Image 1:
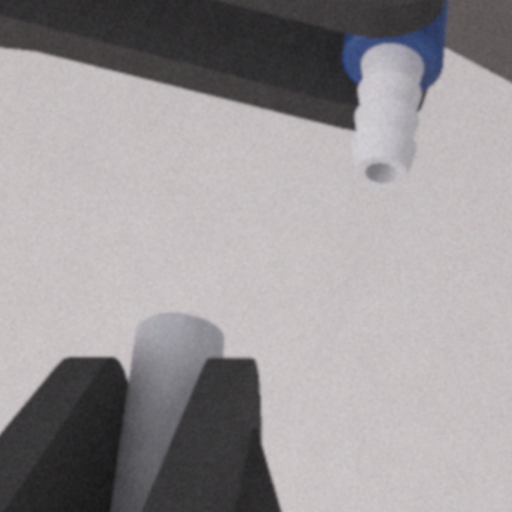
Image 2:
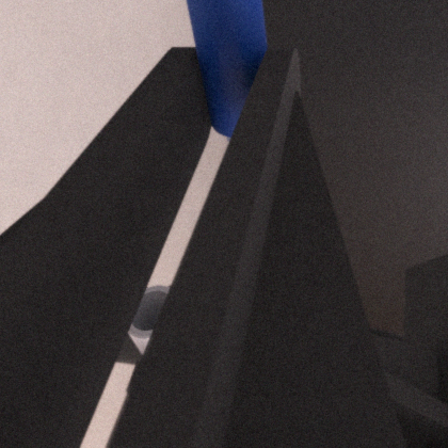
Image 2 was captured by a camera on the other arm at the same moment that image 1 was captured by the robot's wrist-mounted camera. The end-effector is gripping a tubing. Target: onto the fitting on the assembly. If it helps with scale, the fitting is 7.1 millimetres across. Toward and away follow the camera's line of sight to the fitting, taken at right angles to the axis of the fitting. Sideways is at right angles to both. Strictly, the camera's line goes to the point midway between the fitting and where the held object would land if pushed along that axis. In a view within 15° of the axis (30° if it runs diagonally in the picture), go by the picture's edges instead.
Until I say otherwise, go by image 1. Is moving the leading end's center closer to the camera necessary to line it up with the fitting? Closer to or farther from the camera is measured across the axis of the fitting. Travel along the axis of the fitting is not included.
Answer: yes
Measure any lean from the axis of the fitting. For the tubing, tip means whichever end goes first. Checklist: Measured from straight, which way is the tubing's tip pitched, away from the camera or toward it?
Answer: The tip is pitched 3° away from the camera.
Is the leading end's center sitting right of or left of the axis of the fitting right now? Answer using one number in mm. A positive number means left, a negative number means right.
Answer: 19.0
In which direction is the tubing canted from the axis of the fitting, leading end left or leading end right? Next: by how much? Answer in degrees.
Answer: left, 4 deg
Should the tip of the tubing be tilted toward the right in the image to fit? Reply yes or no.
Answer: yes
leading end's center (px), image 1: (180, 333)
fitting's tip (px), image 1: (381, 173)
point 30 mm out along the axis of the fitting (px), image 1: (354, 435)
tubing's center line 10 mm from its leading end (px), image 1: (171, 412)
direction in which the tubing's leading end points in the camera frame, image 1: [0.00, -0.88, 0.47]
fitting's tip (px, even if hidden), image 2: (252, 175)
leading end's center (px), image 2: (151, 310)
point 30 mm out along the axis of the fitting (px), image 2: (266, 267)
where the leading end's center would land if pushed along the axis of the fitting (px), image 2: (134, 265)
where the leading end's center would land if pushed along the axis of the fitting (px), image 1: (200, 234)
